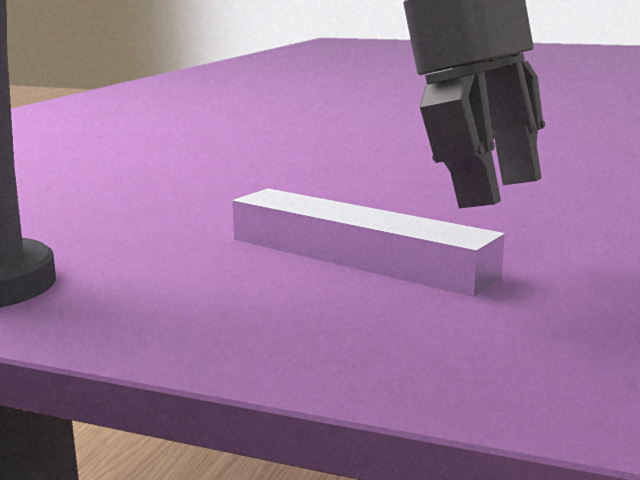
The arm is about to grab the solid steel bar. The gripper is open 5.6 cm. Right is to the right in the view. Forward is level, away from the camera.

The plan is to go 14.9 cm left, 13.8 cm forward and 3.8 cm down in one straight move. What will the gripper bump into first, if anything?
The solid steel bar
